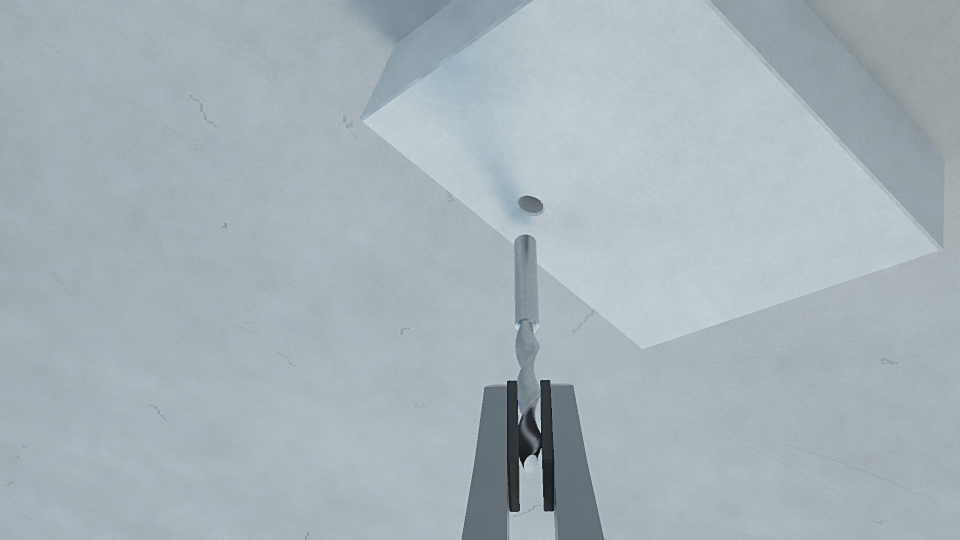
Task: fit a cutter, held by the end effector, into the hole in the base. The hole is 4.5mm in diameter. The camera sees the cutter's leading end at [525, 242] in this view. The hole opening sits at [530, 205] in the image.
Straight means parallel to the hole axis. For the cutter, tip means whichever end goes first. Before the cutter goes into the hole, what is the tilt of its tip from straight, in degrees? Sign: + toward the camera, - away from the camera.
-17°
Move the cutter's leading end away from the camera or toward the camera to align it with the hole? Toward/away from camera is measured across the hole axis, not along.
Toward
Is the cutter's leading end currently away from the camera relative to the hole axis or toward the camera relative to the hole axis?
Away
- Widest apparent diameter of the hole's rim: 26 px
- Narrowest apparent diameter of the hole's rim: 16 px
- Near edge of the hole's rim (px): [532, 198]
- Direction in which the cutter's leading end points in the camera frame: [0.02, -0.63, 0.78]
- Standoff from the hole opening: 3.5 mm
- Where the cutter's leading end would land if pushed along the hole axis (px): [529, 227]
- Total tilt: 20 degrees
